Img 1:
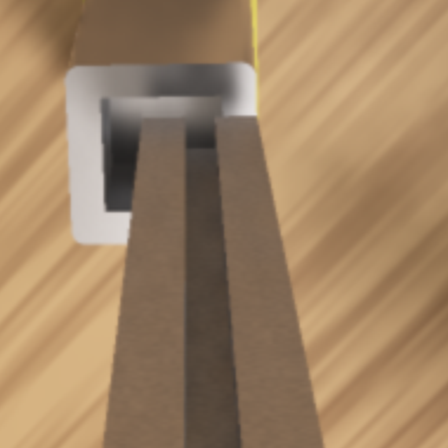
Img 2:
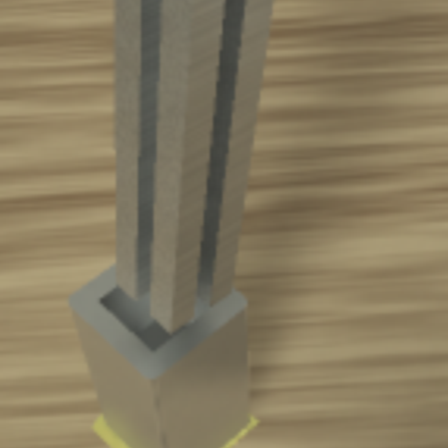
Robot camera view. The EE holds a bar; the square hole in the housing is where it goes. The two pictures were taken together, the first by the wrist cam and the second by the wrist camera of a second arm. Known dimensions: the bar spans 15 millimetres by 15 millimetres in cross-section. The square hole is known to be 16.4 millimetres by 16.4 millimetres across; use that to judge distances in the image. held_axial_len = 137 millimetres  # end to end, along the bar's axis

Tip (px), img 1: [201, 172]
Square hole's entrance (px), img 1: [162, 154]
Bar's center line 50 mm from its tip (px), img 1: [204, 262]
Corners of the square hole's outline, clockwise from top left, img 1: [100, 98], [221, 95], [224, 210], [104, 212]
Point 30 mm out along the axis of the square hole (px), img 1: [156, 234]
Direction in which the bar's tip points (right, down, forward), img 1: [-0.02, -0.14, 0.99]
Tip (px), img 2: [174, 288]
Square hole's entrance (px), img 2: [157, 301]
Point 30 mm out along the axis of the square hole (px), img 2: [140, 199]
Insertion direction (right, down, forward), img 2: [-0.03, 0.51, 0.86]
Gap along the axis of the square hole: 0.92 cm
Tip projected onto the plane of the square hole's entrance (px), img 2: [178, 315]
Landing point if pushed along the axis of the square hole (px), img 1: [201, 150]

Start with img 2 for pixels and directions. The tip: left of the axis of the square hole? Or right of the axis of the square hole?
Right

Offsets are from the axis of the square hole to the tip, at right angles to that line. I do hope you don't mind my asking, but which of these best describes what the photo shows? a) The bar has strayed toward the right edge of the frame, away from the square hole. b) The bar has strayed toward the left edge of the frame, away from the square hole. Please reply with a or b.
a

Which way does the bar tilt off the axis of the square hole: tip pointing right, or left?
Left

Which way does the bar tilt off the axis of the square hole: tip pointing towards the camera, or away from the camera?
Towards

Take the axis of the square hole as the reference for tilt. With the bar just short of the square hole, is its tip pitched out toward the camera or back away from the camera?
Out toward the camera

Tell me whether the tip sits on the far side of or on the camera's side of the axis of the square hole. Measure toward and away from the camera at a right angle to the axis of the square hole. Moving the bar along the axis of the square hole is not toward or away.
Camera's side

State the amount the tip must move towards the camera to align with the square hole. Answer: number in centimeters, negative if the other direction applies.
-0.41
